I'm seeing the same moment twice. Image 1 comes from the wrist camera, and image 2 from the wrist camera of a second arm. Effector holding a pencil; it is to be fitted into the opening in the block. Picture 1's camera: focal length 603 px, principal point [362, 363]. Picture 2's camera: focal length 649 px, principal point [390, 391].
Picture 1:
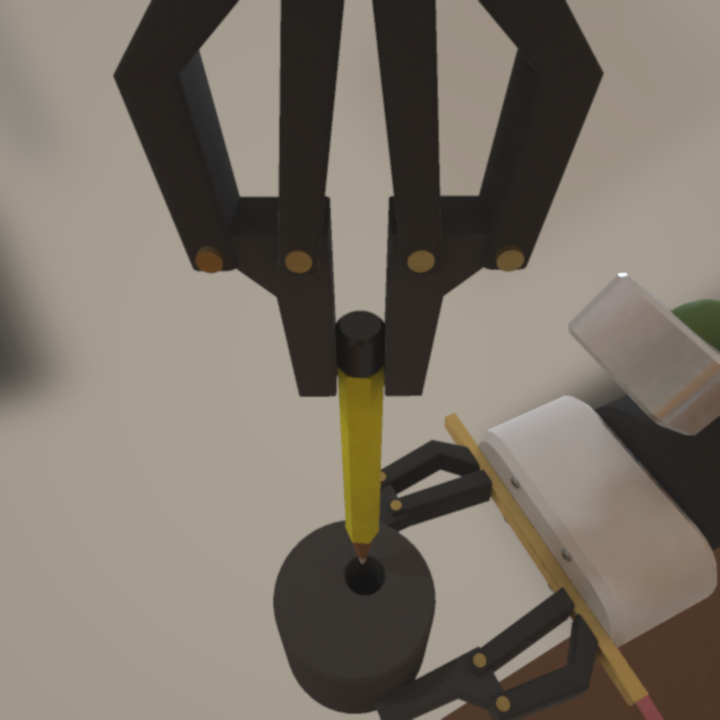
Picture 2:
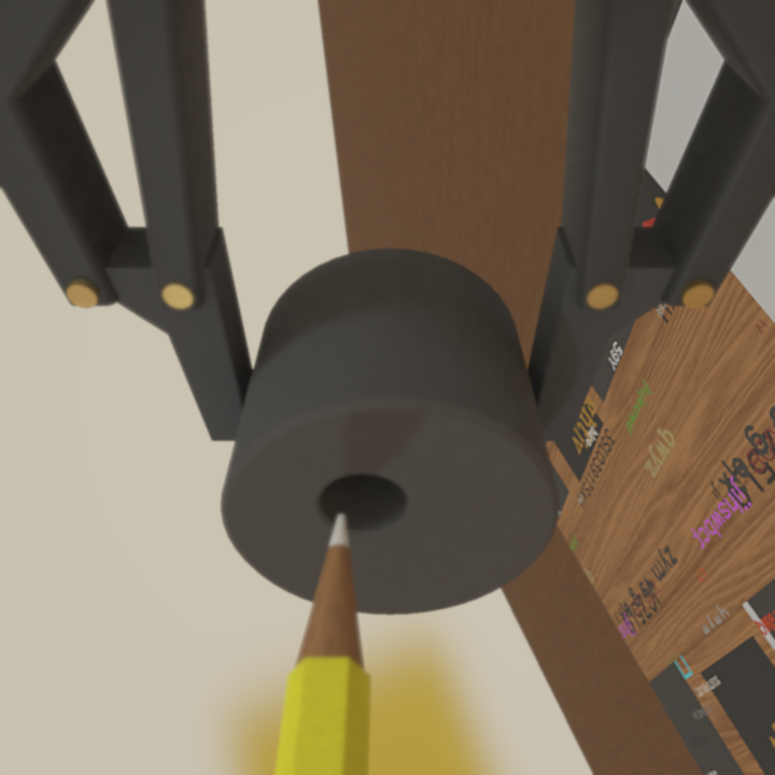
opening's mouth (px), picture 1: [364, 574]
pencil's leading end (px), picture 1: [362, 562]
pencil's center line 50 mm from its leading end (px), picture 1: [361, 490]
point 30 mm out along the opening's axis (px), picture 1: [365, 536]
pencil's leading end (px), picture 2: [341, 516]
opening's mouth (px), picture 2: [363, 506]
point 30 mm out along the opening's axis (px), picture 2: [356, 692]
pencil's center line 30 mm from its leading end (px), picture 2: [326, 711]
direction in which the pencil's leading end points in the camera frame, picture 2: [0.00, -0.65, 0.76]
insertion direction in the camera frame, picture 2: [0.00, -0.65, 0.76]
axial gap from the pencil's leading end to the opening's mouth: 2.6 mm
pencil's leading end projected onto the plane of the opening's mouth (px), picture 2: [342, 503]
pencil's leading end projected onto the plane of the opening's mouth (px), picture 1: [362, 565]
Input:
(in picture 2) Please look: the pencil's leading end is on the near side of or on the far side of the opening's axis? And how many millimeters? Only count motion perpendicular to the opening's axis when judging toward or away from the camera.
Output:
near side, 0.4 mm
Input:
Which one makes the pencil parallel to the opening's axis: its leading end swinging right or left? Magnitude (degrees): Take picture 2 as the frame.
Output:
0°
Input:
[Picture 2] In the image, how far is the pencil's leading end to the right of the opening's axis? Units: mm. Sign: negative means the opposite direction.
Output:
-3.4
